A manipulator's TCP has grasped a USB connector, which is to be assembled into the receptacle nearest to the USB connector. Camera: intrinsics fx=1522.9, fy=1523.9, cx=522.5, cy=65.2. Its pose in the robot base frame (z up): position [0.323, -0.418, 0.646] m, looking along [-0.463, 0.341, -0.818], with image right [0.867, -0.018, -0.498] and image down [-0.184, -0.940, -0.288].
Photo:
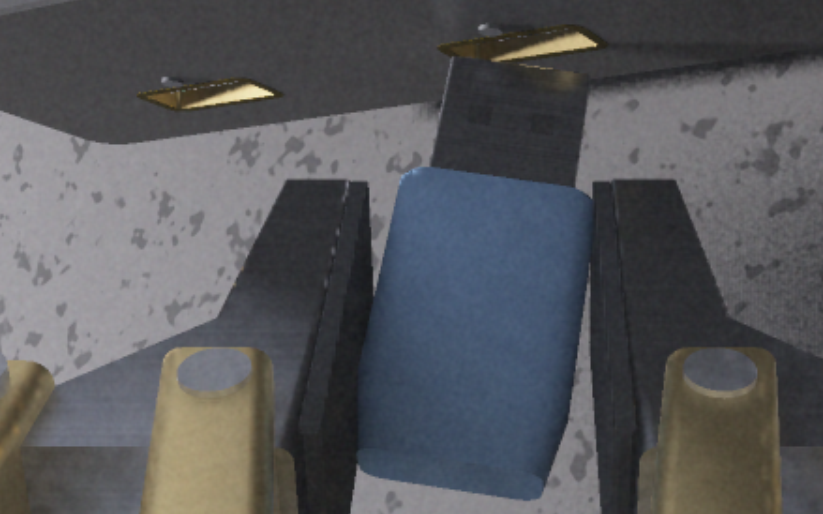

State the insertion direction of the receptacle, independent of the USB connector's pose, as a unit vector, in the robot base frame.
[0.06, 1.00, 0.00]
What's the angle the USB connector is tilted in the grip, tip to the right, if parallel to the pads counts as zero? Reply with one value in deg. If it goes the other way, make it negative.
8
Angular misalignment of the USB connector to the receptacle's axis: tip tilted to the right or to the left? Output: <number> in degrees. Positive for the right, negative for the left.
7
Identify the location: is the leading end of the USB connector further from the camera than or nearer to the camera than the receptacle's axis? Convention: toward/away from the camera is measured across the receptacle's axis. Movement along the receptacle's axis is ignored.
further
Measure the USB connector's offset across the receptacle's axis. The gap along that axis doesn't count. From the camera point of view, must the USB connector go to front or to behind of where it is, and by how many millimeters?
To front, 0.9 mm
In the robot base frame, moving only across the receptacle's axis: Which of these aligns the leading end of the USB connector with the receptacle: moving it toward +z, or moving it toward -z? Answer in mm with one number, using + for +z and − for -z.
0.8
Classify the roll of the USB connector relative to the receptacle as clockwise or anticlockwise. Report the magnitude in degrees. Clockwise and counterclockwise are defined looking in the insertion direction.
clockwise, 30°
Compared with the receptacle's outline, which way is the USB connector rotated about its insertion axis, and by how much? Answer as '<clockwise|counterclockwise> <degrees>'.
clockwise 30
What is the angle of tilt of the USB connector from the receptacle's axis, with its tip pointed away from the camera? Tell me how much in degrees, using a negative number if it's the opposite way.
15
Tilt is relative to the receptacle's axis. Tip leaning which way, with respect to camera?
Away from the camera.
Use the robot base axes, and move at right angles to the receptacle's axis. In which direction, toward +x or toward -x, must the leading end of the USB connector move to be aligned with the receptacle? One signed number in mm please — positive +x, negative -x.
0.5
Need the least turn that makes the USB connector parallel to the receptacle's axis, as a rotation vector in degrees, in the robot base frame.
[17, -1, -2]
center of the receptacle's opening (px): (522, 46)
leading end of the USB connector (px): (520, 77)
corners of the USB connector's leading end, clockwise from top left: (452, 53), (591, 72), (588, 100), (452, 82)
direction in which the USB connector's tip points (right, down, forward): [0.15, -0.82, 0.55]
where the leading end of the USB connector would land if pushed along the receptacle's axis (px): (521, 50)
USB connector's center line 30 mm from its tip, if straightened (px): (508, 433)
